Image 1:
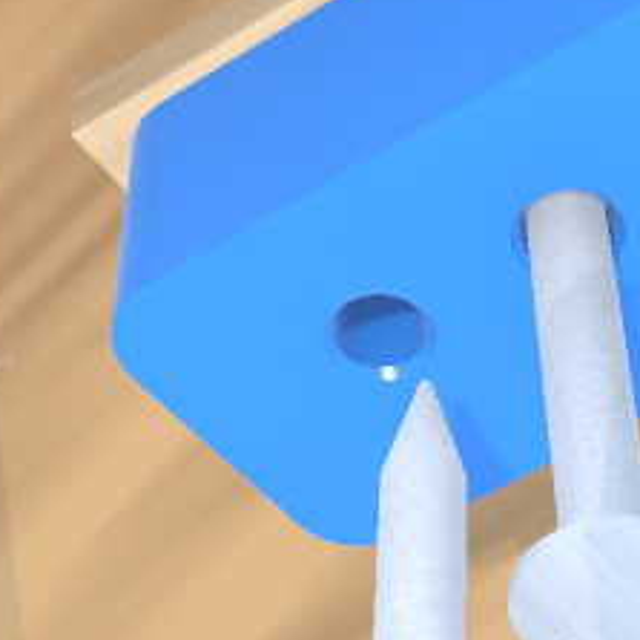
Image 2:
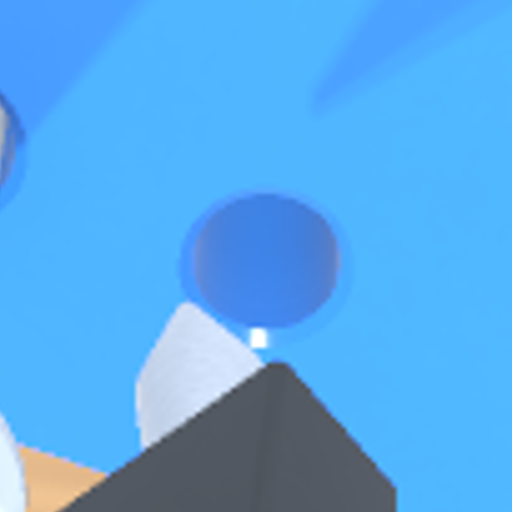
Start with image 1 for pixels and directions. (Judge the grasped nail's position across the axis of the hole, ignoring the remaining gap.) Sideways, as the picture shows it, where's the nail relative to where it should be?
Too far right
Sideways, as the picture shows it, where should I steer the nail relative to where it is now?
Further left
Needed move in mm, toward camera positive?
-2.0 mm
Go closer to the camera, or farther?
Farther.
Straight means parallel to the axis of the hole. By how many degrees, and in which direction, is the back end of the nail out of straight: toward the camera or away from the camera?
5°, away from the camera
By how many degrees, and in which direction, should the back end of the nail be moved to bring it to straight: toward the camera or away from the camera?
5°, toward the camera
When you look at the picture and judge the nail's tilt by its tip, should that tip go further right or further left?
The tip should go further left.
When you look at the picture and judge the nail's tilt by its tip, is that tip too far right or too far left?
The tip is too far right.
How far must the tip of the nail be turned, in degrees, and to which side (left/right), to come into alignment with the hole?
3 degrees, left
